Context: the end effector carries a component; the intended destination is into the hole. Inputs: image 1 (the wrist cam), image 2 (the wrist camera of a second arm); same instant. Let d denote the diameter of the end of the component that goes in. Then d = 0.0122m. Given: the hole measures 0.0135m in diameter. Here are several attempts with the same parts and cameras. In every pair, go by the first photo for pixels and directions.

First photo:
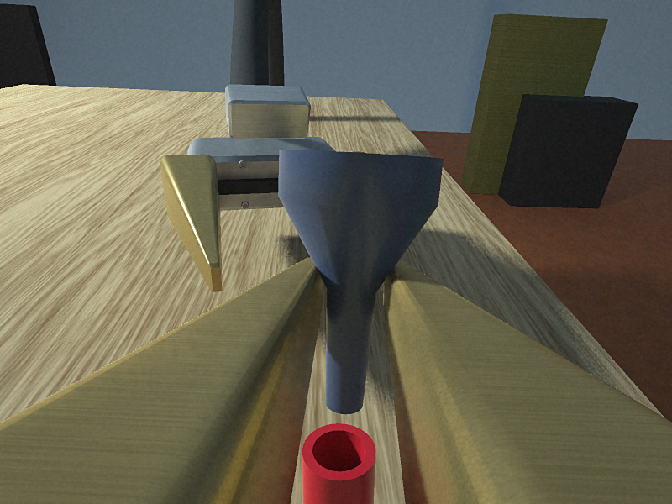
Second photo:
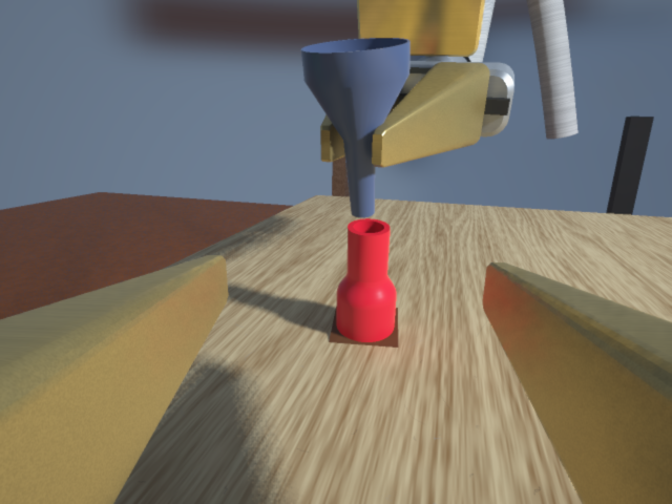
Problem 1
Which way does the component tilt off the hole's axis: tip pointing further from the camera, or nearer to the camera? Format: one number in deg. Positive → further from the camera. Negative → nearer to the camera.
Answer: -6

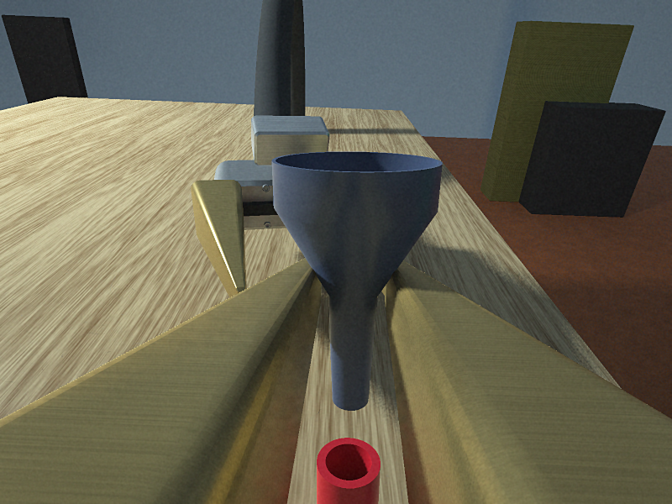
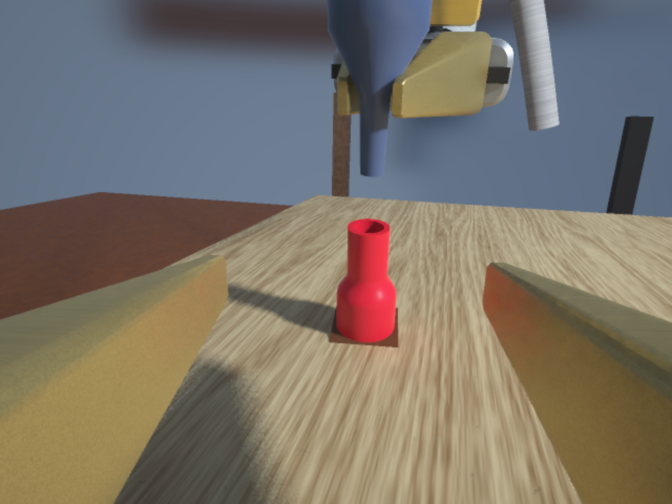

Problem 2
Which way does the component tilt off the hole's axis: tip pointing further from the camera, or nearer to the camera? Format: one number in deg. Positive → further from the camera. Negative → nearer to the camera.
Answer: 2
